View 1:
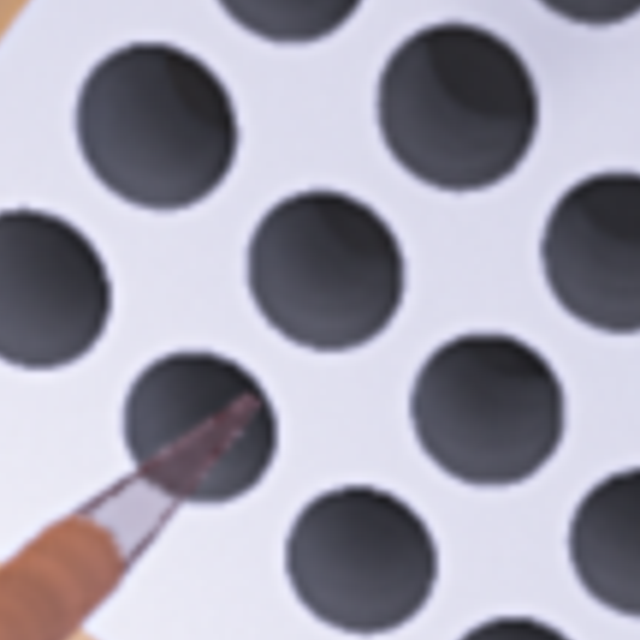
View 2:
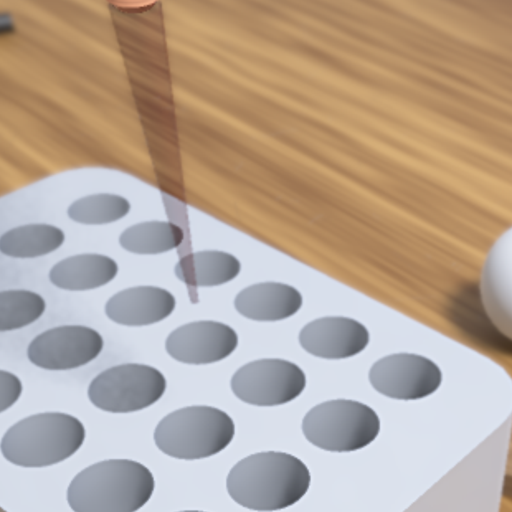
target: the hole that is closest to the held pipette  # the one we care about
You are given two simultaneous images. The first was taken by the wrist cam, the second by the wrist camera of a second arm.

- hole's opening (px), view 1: [325, 271]
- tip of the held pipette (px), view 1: [252, 402]
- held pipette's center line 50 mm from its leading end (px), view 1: [9, 625]
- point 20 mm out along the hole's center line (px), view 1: [287, 328]
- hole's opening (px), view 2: [194, 431]
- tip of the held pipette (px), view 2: [194, 301]
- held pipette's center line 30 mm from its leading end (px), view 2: [149, 76]
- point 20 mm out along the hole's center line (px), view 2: [172, 323]
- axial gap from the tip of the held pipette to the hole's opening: 0.025 m
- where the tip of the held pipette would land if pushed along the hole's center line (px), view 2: [219, 440]
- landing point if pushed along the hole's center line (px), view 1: [303, 324]

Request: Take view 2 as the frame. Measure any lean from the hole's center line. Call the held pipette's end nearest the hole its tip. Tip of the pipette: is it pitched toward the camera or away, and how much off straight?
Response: Away, 6°

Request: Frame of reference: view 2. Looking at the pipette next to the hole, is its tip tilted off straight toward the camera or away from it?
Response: Its tip is tilted off away from the camera.

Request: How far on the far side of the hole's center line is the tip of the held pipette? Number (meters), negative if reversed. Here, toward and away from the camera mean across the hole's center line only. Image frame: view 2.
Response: -0.003

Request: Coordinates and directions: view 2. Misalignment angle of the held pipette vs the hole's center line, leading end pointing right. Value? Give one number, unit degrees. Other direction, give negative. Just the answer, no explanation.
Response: 1

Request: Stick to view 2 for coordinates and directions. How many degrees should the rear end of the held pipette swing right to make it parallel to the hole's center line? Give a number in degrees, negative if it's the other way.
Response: 1

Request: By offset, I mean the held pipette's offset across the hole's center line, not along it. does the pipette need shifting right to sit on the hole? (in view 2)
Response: no

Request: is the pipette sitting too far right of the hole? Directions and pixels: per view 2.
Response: yes

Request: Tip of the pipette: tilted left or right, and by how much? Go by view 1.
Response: Right by 6°

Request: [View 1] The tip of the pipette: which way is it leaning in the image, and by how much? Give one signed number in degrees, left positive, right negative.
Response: -6°
